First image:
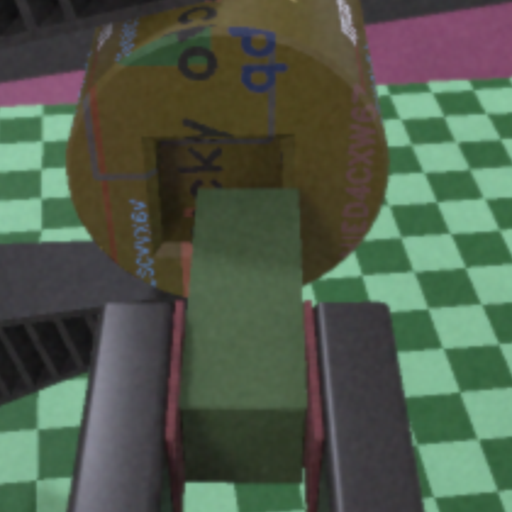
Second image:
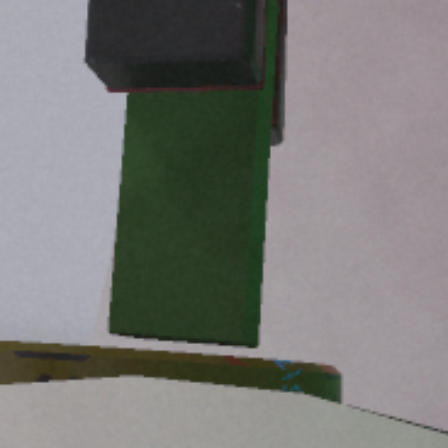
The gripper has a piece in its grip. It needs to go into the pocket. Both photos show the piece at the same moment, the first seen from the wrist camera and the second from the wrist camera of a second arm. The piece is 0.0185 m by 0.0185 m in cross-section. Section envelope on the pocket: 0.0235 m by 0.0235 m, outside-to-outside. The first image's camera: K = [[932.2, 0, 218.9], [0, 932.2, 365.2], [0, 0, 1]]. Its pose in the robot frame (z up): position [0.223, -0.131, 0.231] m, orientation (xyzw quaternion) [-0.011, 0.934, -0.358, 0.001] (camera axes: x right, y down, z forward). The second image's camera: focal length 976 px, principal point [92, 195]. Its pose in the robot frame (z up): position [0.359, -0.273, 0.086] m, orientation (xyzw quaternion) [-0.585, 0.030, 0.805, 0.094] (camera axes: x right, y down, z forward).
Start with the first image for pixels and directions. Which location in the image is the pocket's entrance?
[220, 199]
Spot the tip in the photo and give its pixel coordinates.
[247, 227]
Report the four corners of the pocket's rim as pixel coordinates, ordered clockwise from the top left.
[153, 145], [283, 144], [281, 248], [162, 249]
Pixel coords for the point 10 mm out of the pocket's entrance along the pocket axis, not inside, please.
[218, 231]
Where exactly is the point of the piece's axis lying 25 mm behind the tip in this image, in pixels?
[245, 317]
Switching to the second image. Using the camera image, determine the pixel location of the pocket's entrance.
[143, 353]
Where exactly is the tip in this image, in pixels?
[186, 341]
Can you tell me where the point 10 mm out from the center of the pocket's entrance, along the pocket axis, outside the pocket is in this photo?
[147, 282]
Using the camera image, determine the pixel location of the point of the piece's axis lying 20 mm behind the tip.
[195, 203]
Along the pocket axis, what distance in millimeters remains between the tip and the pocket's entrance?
2.2 mm
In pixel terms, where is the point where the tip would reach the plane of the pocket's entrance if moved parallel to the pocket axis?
[185, 357]
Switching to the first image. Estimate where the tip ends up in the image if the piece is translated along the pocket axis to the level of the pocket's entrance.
[247, 220]
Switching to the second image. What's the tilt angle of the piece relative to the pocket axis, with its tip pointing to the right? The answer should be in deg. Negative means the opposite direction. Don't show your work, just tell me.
-1.1
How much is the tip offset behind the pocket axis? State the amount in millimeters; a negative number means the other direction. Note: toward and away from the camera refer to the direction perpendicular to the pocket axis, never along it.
4.2
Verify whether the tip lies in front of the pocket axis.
no
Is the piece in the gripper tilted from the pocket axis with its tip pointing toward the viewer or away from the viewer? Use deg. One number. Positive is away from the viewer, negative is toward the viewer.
1.0
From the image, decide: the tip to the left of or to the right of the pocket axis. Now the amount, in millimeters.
right, 5.9 mm
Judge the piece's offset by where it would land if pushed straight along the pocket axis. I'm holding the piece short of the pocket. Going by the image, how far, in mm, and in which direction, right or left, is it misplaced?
5.9 mm, right
